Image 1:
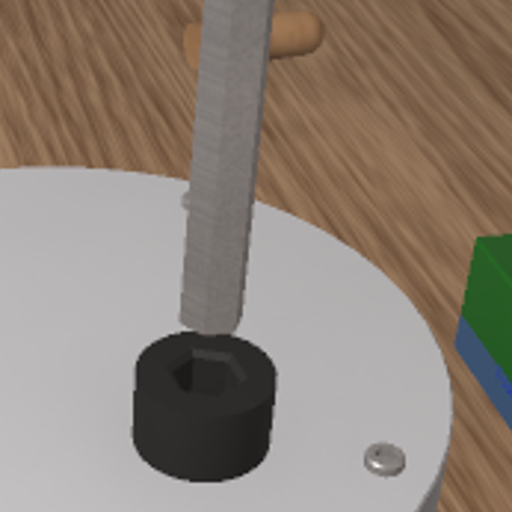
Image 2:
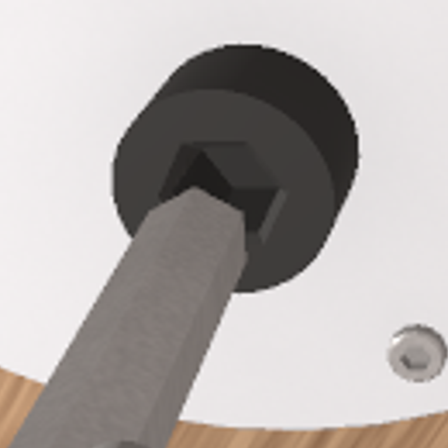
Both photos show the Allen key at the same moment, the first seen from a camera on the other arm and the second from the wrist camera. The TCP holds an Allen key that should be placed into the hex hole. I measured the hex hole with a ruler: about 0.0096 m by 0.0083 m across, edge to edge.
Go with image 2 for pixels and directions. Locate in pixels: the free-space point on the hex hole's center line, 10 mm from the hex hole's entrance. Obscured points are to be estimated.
(192,243)
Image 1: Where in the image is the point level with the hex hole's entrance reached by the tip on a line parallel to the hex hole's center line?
(206,371)
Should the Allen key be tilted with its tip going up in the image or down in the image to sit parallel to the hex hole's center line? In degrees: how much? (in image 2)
3° up
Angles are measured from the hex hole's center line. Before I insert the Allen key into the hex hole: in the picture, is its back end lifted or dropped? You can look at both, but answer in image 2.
Lifted
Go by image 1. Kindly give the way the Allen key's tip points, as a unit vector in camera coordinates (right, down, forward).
[-0.07, 0.86, 0.51]
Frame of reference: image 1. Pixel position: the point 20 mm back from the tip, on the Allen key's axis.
(222,188)
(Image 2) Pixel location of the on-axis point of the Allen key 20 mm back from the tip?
(145,338)
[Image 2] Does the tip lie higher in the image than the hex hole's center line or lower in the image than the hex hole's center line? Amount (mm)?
0.0 mm
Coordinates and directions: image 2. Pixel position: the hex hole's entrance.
(223,194)
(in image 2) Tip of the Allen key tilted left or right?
Left
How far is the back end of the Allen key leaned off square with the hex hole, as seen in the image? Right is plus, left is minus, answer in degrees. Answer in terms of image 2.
4°
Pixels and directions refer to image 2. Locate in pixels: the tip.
(199,234)
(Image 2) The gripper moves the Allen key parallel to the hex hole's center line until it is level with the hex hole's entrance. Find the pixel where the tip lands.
(224,194)
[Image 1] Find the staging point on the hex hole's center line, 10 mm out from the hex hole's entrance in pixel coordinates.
(210,312)
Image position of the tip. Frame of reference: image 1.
(210,322)
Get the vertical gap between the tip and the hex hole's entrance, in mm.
8.3
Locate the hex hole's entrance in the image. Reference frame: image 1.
(206,371)
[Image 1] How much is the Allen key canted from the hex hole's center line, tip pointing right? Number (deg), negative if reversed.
-1
